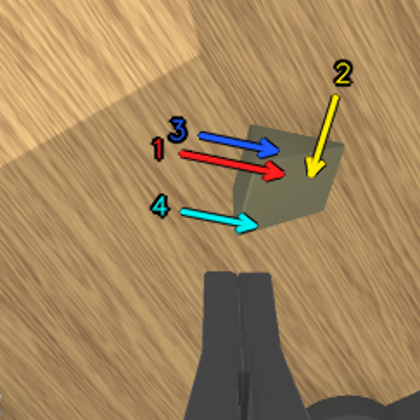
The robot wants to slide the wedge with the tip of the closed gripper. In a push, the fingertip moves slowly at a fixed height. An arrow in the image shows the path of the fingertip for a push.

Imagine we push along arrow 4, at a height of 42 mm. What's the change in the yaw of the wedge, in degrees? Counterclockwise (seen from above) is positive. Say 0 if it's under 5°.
24

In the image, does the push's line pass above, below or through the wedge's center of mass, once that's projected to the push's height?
Below it

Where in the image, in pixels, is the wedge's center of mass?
(276, 177)

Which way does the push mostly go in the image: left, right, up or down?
right
